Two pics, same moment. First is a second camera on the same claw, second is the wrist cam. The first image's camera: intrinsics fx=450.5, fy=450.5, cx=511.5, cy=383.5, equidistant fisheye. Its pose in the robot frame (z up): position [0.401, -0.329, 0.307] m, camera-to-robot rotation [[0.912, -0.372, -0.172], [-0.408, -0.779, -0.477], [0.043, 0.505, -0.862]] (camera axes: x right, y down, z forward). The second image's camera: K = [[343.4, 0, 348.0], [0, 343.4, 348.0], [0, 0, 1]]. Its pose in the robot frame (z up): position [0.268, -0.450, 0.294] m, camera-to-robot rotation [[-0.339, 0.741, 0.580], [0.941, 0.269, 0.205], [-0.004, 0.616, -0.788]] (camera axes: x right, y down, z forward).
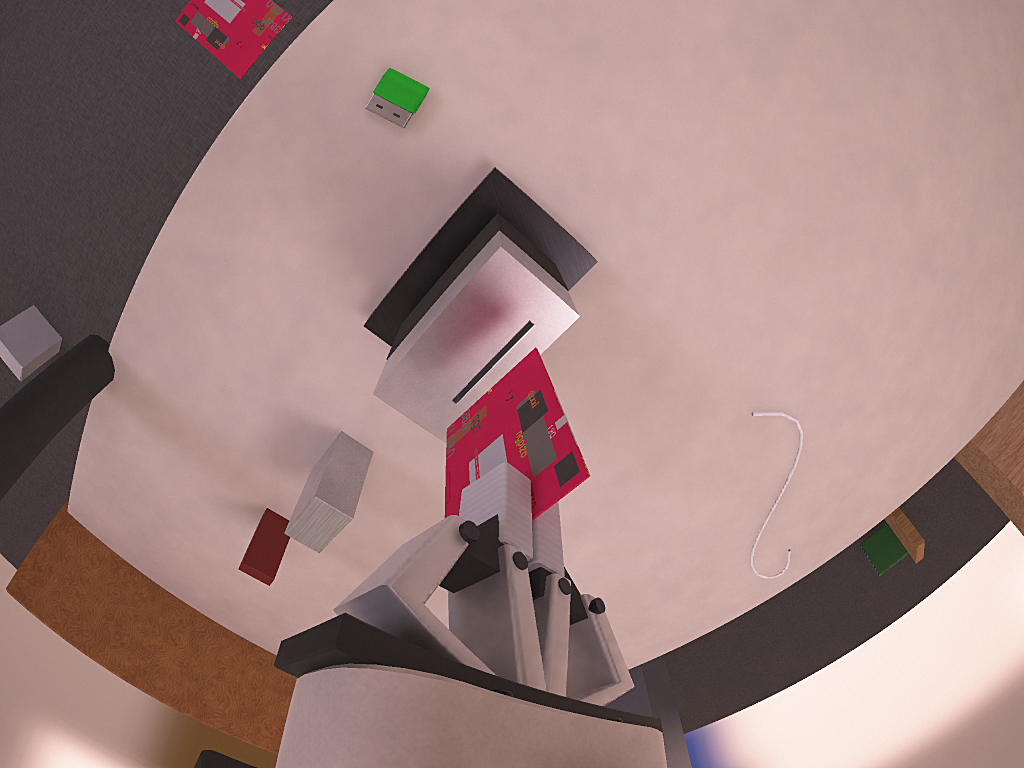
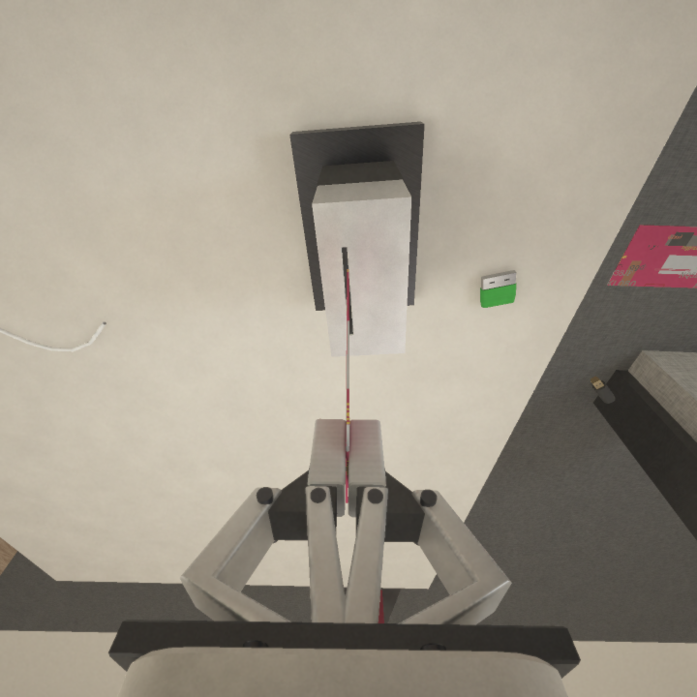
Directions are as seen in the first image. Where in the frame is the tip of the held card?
[490, 389]
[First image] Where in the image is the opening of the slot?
[491, 364]
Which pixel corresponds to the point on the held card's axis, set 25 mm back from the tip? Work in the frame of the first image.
[494, 419]
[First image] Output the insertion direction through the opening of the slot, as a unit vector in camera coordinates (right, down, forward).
[-0.04, -0.51, 0.86]
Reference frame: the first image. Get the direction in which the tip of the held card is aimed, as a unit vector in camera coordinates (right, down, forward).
[-0.11, -0.44, 0.89]
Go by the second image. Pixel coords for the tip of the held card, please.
[347, 314]
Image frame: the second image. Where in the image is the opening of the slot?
[347, 295]
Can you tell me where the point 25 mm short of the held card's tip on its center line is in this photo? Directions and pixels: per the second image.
[347, 347]
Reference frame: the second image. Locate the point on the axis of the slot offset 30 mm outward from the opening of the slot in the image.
[347, 324]
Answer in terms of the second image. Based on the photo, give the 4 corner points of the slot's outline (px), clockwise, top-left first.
[341, 248], [346, 247], [353, 334], [348, 334]
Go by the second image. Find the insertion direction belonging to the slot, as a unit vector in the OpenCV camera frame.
[0.00, -0.62, 0.79]
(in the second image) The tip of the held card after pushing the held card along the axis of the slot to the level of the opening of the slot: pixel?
[347, 294]
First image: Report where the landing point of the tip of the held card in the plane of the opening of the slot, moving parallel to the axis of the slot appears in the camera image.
[490, 365]
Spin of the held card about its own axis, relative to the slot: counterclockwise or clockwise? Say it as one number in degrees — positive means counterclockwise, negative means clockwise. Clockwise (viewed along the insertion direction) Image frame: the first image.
-5
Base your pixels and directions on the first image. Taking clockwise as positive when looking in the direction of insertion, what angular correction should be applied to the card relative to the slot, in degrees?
-5°
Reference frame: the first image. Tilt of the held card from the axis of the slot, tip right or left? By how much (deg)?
4° left
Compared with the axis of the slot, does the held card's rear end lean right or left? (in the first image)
Right
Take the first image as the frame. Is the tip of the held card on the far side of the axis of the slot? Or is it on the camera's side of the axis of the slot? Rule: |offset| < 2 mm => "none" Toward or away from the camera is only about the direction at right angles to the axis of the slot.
none
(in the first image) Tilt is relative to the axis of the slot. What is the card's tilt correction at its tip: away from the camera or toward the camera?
The tip needs 4° toward the camera.
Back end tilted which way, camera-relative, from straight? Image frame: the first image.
Toward the camera.
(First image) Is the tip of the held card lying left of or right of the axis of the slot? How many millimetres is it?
0.4 mm left
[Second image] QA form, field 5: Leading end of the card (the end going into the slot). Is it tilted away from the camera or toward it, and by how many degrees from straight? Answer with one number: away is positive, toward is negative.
-5°
